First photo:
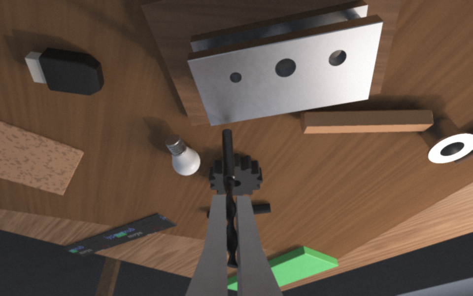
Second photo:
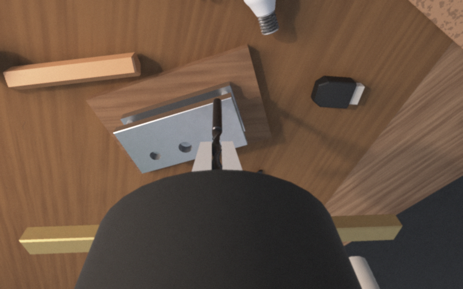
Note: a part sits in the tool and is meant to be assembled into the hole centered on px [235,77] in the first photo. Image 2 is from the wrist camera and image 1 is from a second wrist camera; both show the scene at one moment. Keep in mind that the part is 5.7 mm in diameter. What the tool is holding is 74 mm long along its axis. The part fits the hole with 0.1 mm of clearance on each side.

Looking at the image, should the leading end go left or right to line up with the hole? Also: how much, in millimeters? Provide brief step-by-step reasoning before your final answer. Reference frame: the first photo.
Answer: Leading end at [227, 131], hole at [235, 77]
Gap along the axis ≈ 4.3 mm
Pushed straight in, it lands at [226, 126]
Its miss has a component of 10.3 px left
Scale that way ≈ 1.88 px/mm
Offset = 10.3 / 1.88 = 5.5 mm
=> right, 5.5 mm

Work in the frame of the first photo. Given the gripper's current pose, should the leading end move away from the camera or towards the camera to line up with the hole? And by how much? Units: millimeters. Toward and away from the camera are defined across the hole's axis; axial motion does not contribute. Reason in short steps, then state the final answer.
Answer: The first photo: leading end at [227, 131], hole at [235, 77]
The second photo: leading end at [217, 101], hole at [216, 138]
Let g be the gap along the axis, d the offset away from the first photo's camera, and s the offset to the right in the first photo
s ≈ -5.5 mm
In the first photo it looks 29.3 mm out along the axis: 0.54 g + 0.84 d + 0.03 s = 29.3
In the second photo it looks -23.9 mm out along the axis: 0.59 g - 0.8 d + 0.11 s = -23.9
Solving: g = 4.3 mm, d = 32.3 mm
=> towards, 32.3 mm

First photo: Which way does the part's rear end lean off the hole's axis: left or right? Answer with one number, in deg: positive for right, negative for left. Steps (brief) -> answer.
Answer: Leading end at [227, 131]
50 mm back along its center line: [230, 209]
If it were straight, that would be at [228, 210]
The difference has a component of 2.2 px right
At about 2.28 px/mm, that's 2.2 / 2.28 = 1.0 mm
Its rear end leans asin(1.0 / 50) = 1° that way, so its leading end points left
=> 1
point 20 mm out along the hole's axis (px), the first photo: [237, 102]
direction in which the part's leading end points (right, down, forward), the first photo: [-0.05, -0.72, 0.69]
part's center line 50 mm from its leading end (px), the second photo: [217, 150]
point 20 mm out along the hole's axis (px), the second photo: [216, 156]
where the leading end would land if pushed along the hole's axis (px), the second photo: [217, 98]
